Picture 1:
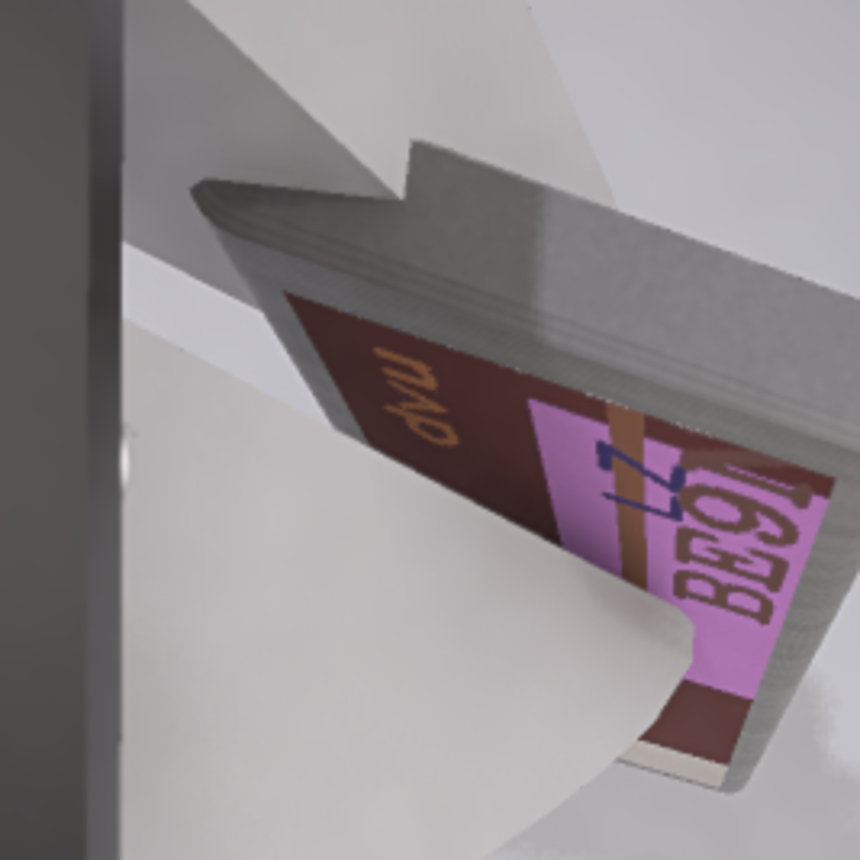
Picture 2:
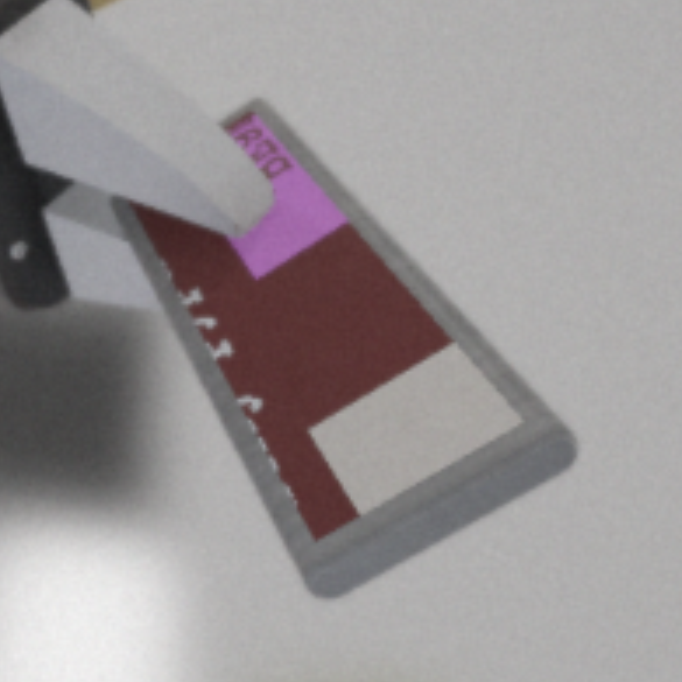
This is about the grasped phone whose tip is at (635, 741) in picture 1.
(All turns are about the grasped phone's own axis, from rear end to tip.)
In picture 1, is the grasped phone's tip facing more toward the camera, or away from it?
Away
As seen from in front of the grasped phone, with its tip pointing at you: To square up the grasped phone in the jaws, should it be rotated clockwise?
Yes
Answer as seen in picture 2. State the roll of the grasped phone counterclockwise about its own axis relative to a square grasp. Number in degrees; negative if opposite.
16
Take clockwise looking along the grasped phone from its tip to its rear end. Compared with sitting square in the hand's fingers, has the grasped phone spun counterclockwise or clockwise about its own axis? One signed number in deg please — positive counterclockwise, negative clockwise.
16
